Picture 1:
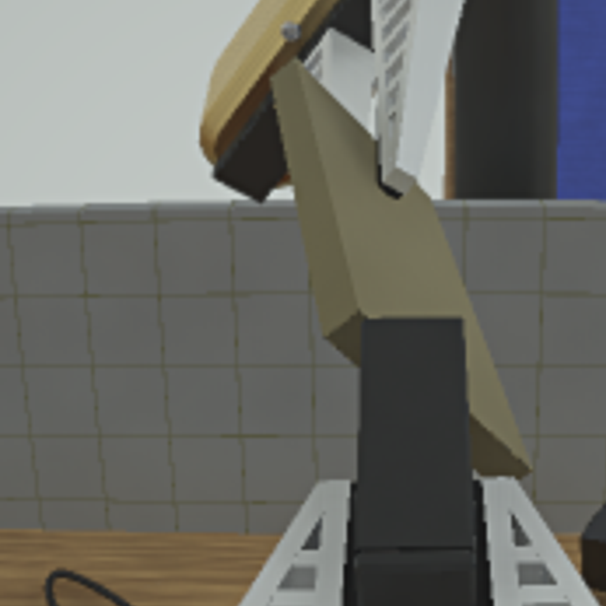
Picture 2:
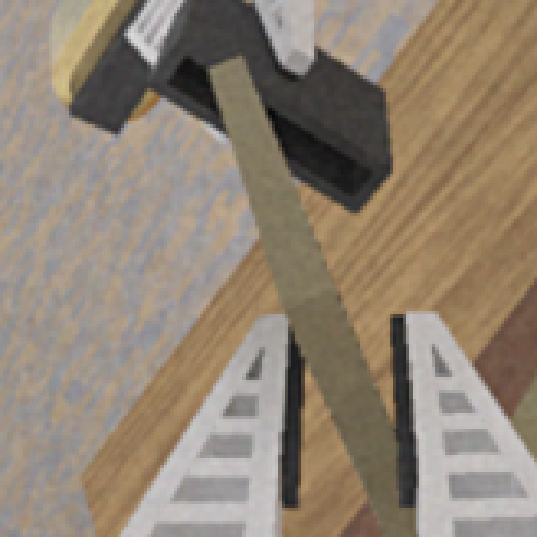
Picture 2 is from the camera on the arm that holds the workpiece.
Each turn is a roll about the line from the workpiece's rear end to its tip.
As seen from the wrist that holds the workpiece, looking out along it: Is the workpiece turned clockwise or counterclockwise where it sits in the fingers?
Counterclockwise
